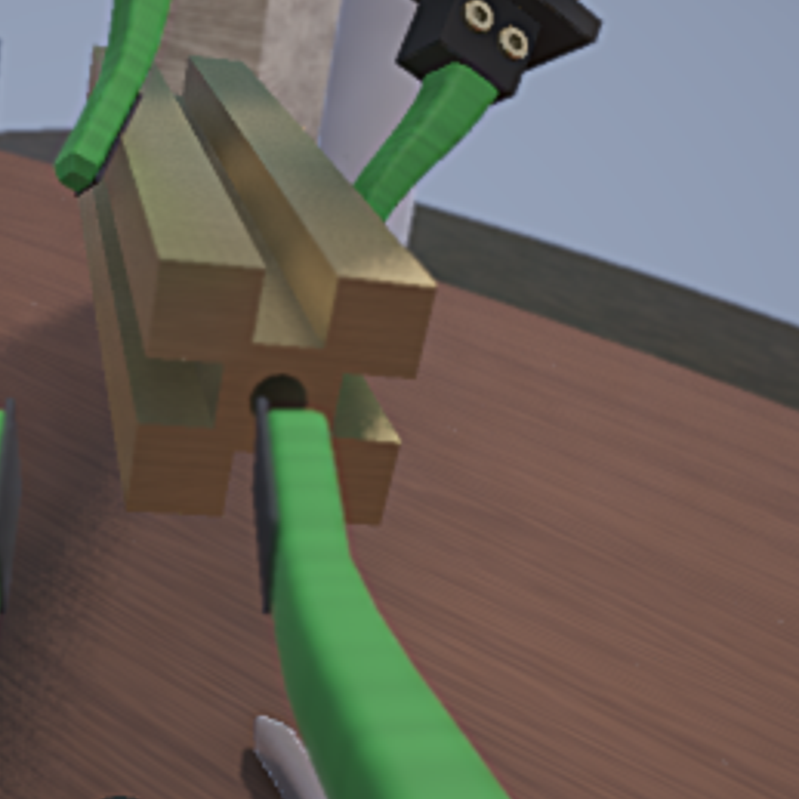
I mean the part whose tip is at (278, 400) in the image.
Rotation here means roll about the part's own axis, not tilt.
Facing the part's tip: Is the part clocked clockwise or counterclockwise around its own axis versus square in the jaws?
counterclockwise
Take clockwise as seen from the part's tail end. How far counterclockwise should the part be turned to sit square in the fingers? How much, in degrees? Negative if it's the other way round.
26
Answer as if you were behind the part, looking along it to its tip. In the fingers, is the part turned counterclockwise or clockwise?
clockwise
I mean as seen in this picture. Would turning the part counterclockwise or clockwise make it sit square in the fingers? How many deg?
clockwise, 26°
